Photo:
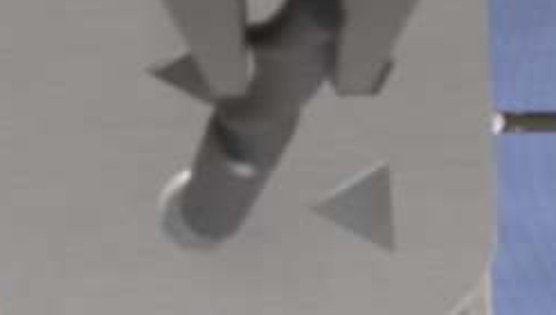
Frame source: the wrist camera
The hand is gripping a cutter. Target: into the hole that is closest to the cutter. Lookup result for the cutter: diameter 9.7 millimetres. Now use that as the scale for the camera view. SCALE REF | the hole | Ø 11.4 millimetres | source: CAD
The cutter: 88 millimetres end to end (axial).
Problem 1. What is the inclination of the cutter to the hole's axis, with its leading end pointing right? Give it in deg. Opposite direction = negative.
-9
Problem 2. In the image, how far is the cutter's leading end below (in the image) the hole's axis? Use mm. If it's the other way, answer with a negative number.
+1.7
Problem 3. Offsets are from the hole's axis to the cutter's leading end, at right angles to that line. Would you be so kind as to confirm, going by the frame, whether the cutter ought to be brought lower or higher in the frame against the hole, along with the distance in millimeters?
Higher, 1.7 mm
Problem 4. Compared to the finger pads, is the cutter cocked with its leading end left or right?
Left
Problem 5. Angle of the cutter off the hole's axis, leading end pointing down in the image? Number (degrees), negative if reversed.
+1
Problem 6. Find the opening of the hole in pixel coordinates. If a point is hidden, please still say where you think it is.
[199, 211]
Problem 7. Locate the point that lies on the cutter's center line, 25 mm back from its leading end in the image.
[233, 163]
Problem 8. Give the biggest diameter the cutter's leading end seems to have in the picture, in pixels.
54
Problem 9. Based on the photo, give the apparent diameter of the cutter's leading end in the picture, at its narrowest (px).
52
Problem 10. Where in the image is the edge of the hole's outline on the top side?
[199, 174]
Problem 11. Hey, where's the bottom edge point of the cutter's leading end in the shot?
[212, 233]
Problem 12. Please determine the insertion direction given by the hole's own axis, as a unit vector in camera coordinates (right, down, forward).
[0.03, 0.15, 0.99]
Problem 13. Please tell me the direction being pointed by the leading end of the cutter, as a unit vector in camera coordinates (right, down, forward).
[-0.12, 0.17, 0.98]
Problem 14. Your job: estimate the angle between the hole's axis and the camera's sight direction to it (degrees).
13
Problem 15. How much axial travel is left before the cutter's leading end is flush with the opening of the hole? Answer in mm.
Hard to tell from nearly end-on: probably 4 to 28 mm. A side view would help.
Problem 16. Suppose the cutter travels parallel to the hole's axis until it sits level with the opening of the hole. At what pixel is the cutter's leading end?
[216, 222]
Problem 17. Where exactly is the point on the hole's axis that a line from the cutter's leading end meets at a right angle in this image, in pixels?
[195, 196]
